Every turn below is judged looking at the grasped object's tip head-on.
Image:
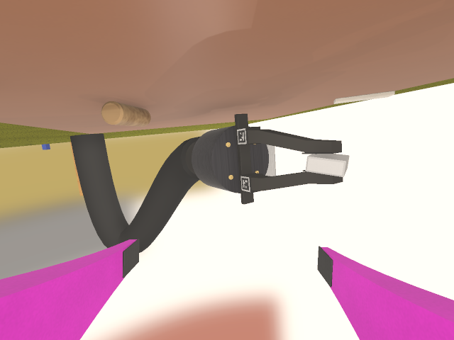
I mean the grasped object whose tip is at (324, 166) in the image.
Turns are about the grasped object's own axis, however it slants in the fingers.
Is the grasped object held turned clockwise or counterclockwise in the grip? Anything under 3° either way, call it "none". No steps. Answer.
Clockwise
